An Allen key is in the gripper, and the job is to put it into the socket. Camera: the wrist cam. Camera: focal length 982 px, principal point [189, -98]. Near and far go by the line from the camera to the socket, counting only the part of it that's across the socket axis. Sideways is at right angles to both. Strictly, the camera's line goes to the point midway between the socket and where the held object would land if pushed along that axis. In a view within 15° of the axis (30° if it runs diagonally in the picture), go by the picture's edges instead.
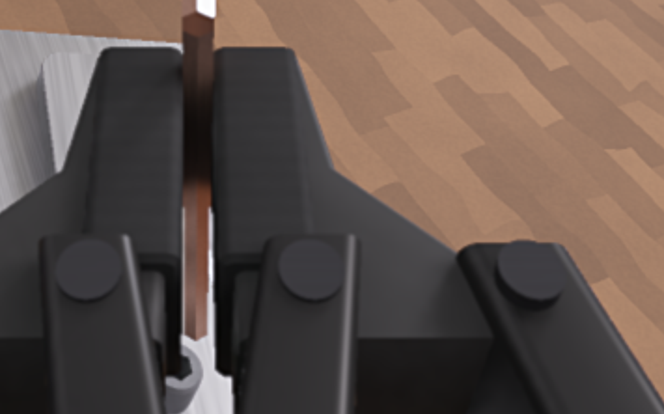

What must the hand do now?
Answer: Tilt the Allen key's top 12.7° right and 12.3° farther from the camera, pivoting on its leading end. Twist it 11.9° counterclockwise, as seen from its top. Then push it straight in.
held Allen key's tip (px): [195, 329]
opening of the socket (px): [177, 365]
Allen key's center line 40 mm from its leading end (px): [197, 90]
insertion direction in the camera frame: [-0.28, 0.82, 0.50]
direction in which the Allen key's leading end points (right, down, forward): [0.00, 0.79, 0.61]
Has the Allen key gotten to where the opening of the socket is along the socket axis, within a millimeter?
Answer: no
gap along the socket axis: 6.9 mm
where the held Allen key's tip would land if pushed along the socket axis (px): [178, 365]
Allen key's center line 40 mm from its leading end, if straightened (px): [320, 69]
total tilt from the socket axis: 17.6°
